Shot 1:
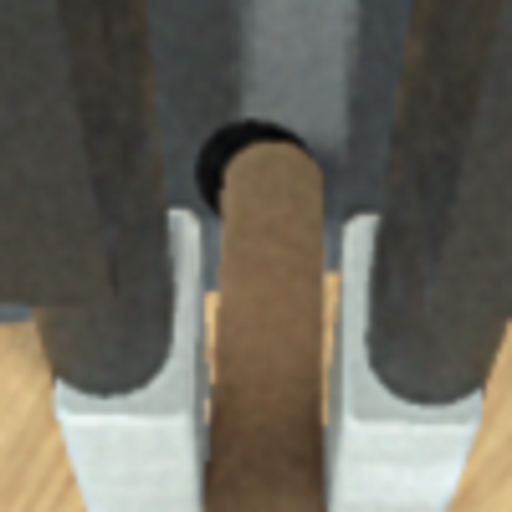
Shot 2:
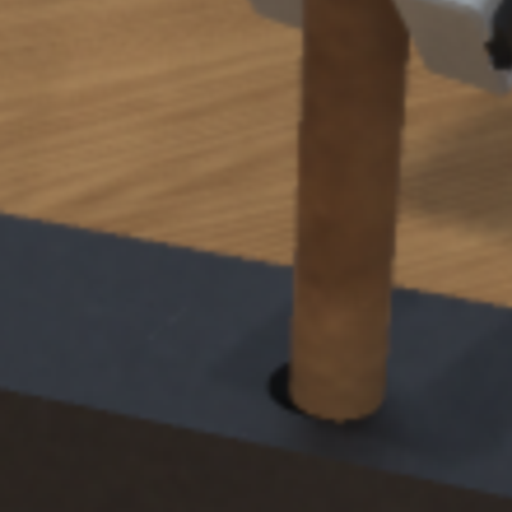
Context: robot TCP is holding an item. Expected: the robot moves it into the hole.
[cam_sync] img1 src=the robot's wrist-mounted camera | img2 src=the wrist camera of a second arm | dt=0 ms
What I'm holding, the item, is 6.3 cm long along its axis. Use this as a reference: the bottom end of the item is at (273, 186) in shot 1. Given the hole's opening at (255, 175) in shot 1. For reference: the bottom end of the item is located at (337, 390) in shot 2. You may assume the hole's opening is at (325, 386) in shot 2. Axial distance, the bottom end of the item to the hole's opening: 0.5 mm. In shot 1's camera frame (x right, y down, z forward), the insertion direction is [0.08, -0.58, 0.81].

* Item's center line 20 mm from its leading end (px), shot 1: (270, 315)
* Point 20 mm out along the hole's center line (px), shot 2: (331, 189)
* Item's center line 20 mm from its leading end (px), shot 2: (347, 202)
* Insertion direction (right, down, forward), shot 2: [-0.01, 0.87, 0.49]
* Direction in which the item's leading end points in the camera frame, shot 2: [-0.03, 0.82, 0.57]
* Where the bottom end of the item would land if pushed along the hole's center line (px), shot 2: (337, 395)
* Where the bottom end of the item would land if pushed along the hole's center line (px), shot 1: (274, 183)
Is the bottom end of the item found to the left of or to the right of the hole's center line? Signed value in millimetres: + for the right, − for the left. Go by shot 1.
1.7
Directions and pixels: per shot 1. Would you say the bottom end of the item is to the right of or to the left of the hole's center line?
Right
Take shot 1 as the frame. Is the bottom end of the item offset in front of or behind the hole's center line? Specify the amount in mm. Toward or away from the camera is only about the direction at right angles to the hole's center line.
0.5 mm behind
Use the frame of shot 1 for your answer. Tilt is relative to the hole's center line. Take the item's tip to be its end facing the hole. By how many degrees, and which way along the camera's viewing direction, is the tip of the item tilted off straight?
3° toward the camera
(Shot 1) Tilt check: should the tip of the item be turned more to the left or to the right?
right
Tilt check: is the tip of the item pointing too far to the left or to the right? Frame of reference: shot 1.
left
